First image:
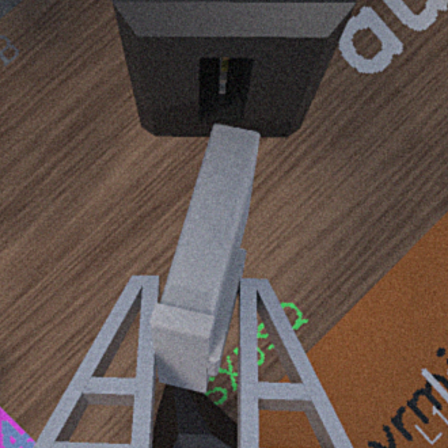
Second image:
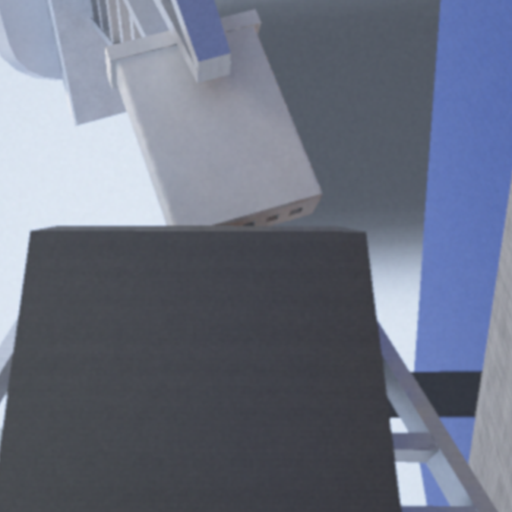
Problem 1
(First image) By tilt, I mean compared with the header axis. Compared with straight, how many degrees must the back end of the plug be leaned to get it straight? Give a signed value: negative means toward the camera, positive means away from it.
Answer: +20°

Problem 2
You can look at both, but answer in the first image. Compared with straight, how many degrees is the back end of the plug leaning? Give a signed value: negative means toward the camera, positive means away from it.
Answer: -20°

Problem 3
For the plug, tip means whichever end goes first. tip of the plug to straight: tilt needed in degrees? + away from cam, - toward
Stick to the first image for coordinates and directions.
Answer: -20°

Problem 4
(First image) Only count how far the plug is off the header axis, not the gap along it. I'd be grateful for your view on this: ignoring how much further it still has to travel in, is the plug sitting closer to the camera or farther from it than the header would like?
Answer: farther

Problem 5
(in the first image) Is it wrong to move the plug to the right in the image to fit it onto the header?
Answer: Yes

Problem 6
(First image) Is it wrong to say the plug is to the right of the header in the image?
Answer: No

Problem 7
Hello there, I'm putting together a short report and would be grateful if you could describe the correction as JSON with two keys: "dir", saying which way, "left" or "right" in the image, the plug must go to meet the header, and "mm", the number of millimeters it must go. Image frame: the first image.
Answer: {"dir": "left", "mm": 1.3}

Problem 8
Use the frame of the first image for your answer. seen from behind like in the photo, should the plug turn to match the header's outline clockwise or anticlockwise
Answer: clockwise

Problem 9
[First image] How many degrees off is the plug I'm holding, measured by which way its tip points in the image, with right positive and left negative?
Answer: 12°
